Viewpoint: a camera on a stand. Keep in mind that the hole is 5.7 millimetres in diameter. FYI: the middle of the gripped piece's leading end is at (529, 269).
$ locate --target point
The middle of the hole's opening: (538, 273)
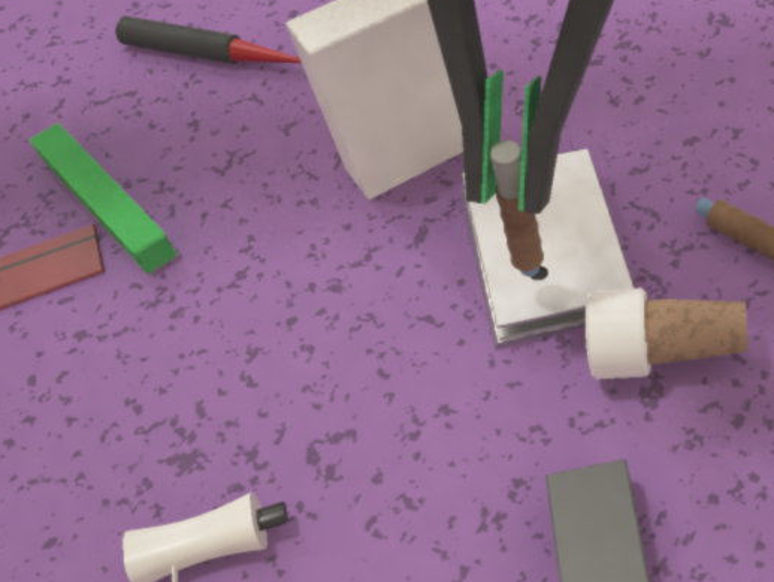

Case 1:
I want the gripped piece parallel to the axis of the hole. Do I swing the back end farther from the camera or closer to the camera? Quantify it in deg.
farther, 6°
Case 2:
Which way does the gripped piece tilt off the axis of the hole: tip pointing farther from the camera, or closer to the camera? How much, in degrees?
farther, 6°
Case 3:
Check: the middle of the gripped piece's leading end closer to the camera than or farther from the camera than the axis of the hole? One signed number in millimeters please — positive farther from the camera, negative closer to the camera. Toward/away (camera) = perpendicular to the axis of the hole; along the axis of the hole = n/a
-6.5
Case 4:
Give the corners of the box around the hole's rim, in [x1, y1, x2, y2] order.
[528, 265, 548, 280]
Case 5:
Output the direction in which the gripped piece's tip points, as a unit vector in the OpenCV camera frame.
[0.01, 0.56, 0.83]
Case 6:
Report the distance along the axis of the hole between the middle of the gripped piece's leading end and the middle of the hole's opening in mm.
10.0 mm
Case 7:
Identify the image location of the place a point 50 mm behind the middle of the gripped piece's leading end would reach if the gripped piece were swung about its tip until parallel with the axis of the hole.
(510, 143)
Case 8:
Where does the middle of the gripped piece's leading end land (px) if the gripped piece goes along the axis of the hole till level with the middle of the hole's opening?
(532, 291)
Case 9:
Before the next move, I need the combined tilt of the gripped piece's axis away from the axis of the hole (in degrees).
6°
